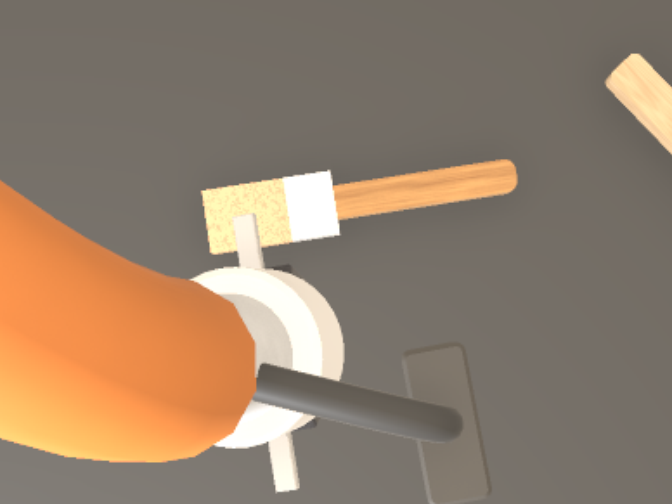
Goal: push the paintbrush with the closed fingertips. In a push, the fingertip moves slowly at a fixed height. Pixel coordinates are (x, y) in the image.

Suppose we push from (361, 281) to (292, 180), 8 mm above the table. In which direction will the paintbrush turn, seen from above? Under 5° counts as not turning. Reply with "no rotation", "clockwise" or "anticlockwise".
clockwise

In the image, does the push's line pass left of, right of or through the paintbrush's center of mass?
Left of it

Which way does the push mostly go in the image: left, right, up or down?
up
